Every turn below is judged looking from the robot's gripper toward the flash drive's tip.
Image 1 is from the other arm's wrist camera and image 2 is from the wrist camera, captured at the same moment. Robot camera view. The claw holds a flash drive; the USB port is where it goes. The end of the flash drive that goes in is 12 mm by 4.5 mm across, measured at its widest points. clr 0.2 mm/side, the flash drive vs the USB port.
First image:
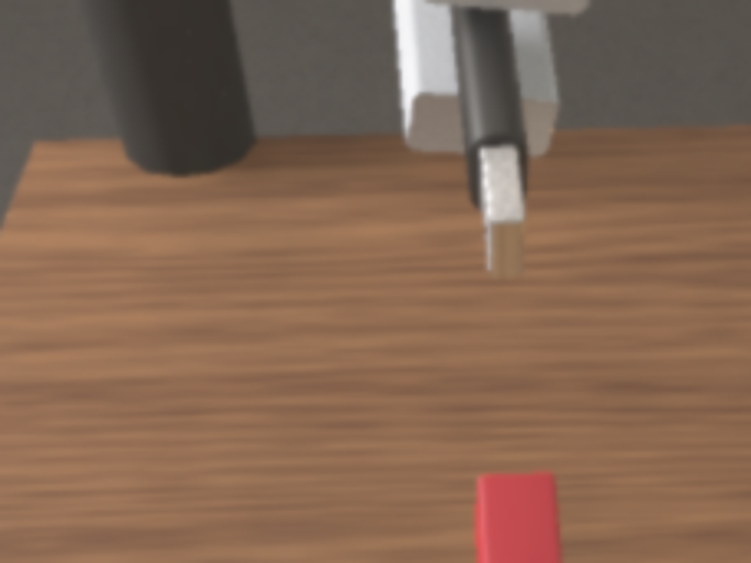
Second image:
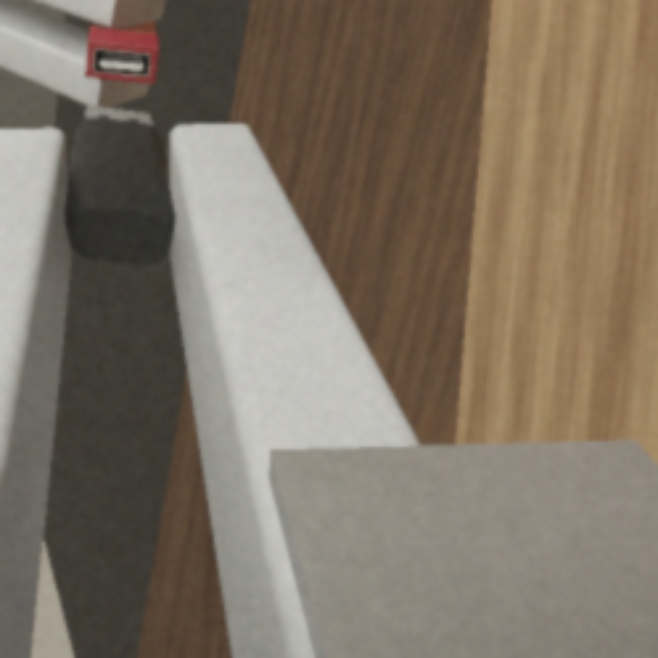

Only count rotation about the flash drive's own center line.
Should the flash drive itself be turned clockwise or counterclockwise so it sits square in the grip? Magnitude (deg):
9.1 degrees counterclockwise
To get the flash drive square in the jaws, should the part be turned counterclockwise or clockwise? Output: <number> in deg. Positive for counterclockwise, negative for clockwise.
9.1
